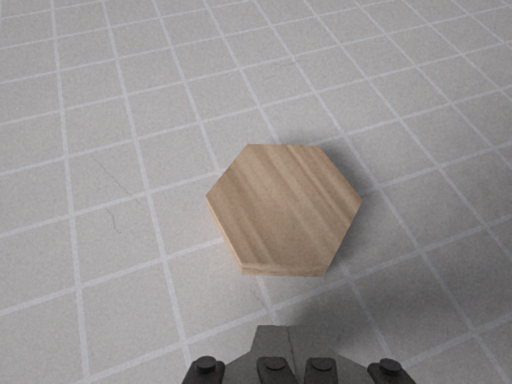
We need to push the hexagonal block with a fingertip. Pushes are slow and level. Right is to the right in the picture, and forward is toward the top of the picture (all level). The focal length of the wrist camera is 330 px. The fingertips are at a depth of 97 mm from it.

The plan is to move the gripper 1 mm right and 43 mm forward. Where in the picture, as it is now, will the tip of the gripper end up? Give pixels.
(282, 219)

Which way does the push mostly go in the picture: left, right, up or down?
up

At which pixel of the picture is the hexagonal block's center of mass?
(282, 206)

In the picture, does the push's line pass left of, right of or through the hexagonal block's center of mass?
Through it

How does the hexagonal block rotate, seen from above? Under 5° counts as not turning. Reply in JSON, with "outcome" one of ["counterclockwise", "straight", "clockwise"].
{"outcome": "straight"}

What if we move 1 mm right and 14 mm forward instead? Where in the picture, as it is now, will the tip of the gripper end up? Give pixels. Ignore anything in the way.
(286, 300)
